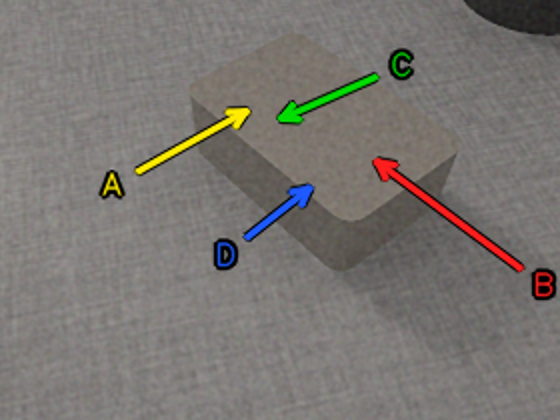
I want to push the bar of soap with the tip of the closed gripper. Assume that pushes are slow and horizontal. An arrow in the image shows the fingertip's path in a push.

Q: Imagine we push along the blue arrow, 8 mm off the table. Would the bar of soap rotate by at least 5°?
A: Yes
